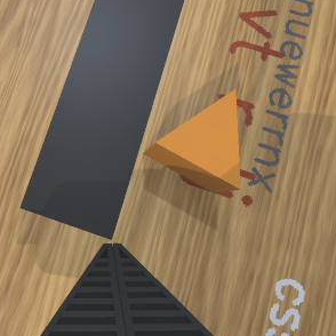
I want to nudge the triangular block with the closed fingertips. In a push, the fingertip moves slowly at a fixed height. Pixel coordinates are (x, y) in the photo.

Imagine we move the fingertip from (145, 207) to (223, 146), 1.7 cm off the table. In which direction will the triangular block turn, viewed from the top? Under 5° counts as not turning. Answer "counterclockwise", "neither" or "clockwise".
counterclockwise

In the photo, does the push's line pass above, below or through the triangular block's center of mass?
Below it

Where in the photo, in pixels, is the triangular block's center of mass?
(198, 145)
